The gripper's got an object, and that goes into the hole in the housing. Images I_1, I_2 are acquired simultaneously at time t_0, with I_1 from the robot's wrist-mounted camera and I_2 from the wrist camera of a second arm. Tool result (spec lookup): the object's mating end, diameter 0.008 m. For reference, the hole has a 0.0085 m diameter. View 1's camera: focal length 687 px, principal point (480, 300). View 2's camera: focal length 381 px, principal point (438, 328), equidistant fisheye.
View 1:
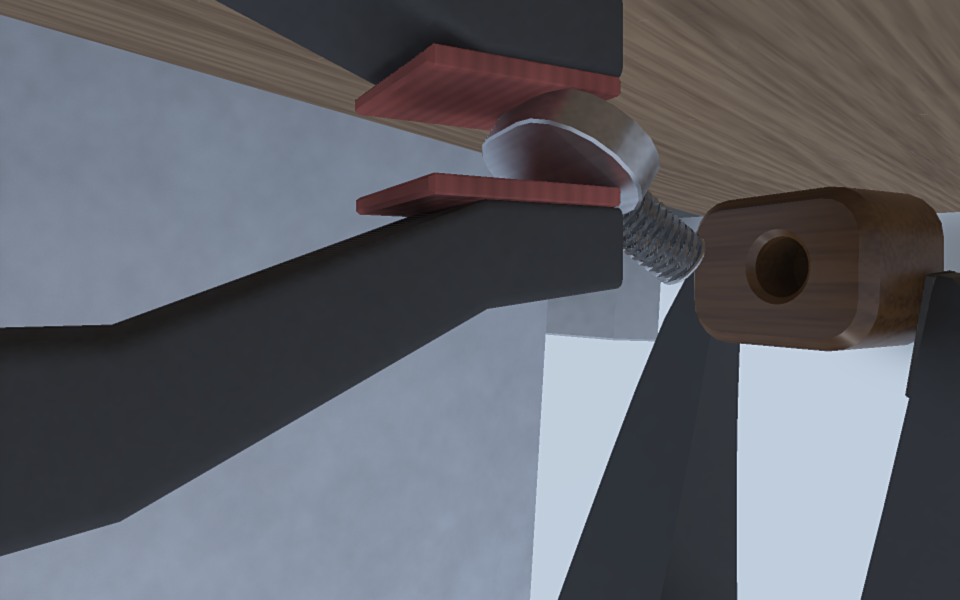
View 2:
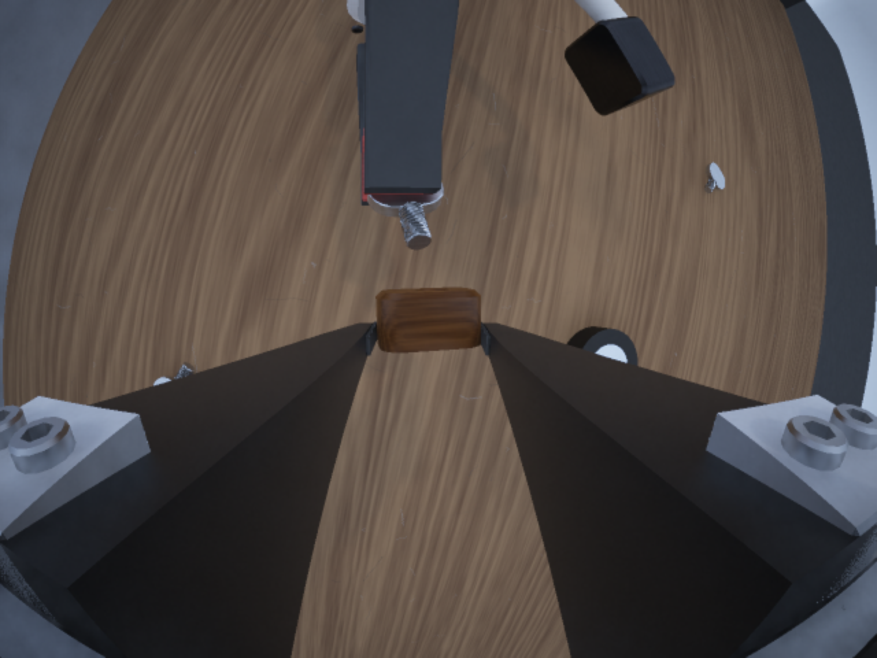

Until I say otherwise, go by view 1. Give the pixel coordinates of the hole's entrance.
(776, 266)
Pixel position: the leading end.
(683, 261)
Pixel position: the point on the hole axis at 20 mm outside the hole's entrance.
(669, 265)
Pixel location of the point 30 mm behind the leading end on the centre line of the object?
(512, 118)
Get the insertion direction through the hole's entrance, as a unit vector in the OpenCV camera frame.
[0.87, -0.01, 0.49]
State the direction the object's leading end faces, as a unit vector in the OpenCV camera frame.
[0.77, 0.55, 0.33]
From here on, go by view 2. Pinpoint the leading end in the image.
(419, 242)
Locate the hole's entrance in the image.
(432, 289)
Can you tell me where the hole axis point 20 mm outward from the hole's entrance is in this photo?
(431, 222)
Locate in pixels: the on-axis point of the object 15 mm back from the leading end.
(409, 205)
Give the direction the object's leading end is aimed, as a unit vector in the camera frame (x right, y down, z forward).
[0.24, 0.90, -0.37]
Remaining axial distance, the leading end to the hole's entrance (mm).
14.0 mm
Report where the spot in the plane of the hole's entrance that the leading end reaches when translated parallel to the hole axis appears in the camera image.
(420, 289)
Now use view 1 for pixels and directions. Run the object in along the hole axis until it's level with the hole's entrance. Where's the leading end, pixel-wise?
(755, 262)
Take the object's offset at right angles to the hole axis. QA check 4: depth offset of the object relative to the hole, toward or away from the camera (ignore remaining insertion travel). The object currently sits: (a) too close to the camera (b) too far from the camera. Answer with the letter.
b
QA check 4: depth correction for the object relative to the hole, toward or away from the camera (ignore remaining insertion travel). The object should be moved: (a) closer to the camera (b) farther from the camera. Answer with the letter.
a
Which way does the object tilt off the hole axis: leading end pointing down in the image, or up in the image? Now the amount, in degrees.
down, 34°
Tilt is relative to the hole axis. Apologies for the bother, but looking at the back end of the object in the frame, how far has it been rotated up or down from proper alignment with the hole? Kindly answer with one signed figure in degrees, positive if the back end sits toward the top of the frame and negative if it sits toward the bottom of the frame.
+34°
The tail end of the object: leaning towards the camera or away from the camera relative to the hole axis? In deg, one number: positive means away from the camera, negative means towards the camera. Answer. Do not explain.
8
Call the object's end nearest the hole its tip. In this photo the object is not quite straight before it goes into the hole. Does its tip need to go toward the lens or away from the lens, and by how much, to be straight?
Away from the lens, 8°
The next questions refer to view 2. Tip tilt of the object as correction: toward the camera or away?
As correction, the tip should be tilted 33° away from the camera.
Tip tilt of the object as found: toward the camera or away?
As found, the tip is tilted 33° toward the camera.
